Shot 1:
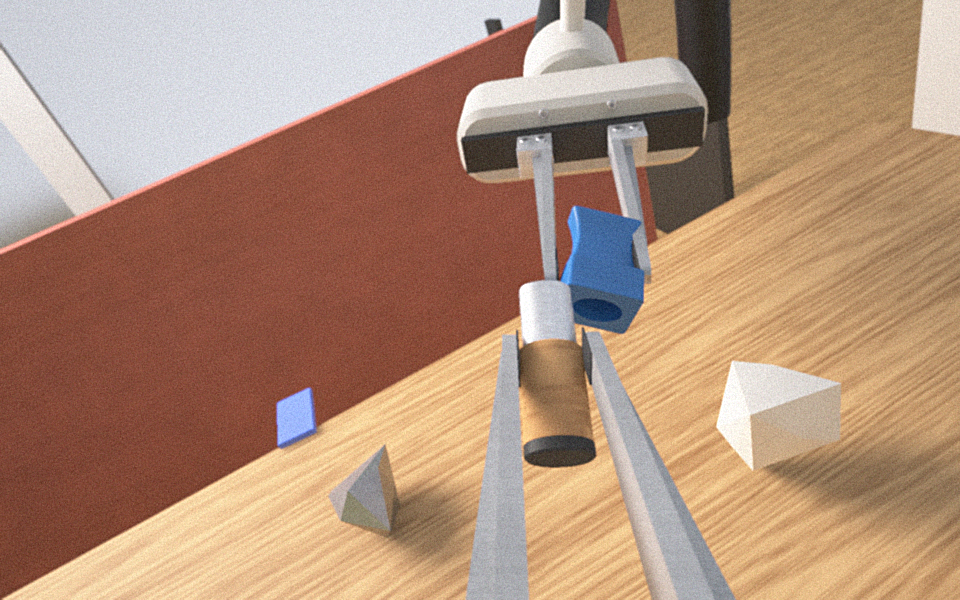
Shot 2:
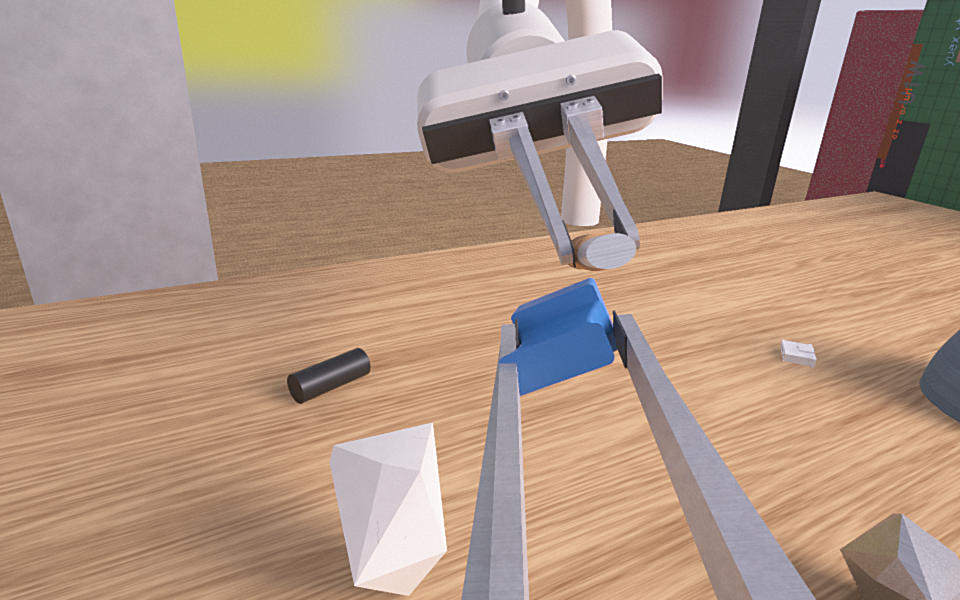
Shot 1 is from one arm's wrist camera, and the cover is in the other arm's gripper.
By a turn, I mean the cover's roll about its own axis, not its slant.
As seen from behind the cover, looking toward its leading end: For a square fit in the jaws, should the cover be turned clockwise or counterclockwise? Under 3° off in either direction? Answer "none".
clockwise
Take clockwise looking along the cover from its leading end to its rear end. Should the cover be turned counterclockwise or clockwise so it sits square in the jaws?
counterclockwise
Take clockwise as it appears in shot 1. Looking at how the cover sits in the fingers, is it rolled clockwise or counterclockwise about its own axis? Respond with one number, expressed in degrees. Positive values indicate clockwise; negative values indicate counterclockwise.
+18
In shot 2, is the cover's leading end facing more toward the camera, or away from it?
away
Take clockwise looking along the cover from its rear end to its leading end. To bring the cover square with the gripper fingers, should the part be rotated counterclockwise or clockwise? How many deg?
clockwise, 18°
